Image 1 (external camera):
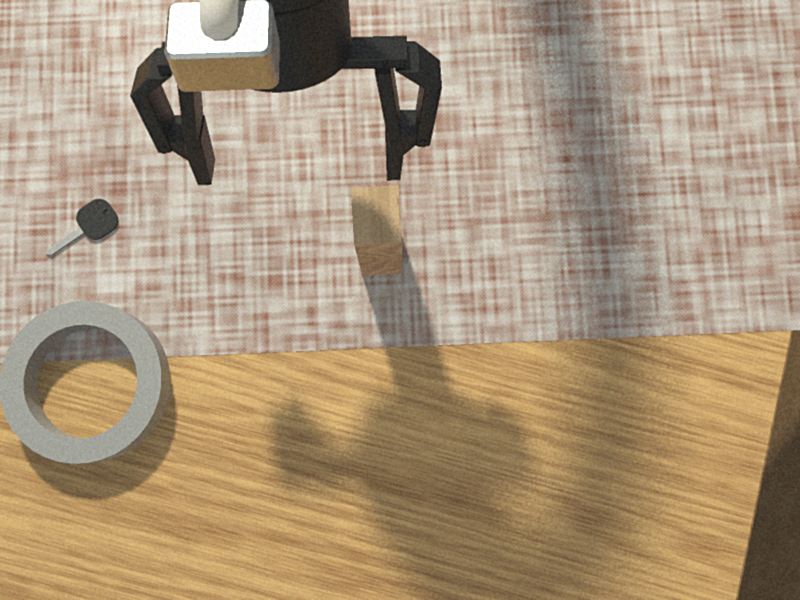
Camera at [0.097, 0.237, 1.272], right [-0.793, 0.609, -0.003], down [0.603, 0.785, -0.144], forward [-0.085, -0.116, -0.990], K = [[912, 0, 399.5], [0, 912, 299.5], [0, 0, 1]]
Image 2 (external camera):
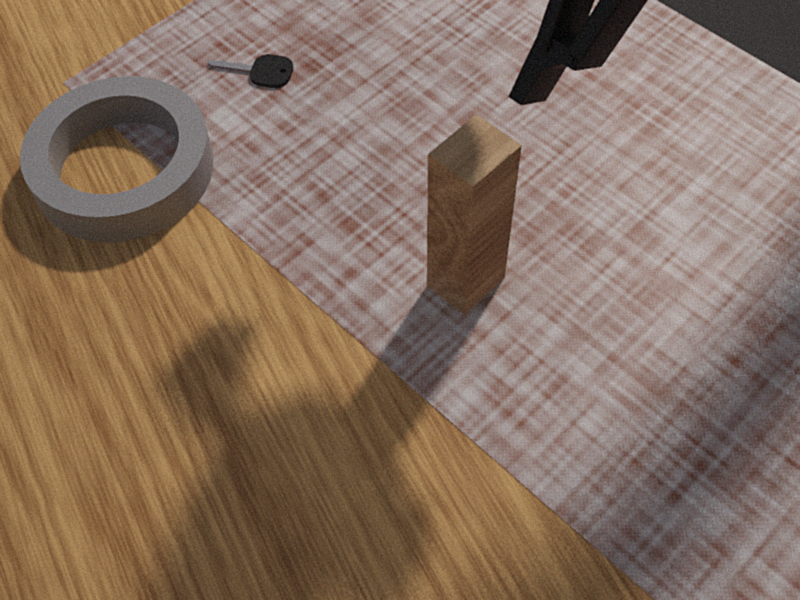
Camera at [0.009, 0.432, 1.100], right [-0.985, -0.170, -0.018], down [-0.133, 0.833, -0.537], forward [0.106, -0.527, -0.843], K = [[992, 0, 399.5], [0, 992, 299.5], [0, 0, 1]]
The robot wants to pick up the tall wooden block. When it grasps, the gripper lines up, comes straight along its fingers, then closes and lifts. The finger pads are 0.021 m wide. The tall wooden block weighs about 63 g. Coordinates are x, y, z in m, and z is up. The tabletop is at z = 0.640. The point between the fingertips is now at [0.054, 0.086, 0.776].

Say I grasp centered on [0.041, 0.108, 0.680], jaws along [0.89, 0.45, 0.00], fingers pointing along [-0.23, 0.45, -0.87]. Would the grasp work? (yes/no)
no
